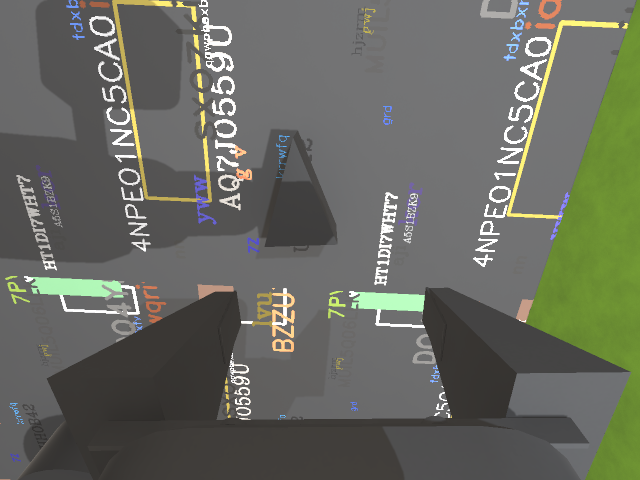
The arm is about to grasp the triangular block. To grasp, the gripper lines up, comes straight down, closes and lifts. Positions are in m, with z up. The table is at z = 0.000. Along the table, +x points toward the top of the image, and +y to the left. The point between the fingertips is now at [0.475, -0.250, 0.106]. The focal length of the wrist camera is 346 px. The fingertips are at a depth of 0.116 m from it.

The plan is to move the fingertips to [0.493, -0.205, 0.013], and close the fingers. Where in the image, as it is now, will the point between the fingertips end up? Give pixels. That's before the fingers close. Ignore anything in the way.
[249, 184]

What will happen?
A finger hits the triangular block on the way in.

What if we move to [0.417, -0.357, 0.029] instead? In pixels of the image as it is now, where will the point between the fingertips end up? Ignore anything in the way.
[506, 315]

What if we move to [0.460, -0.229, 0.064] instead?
[285, 280]

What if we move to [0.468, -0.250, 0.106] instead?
[330, 322]

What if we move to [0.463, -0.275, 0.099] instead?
[399, 322]
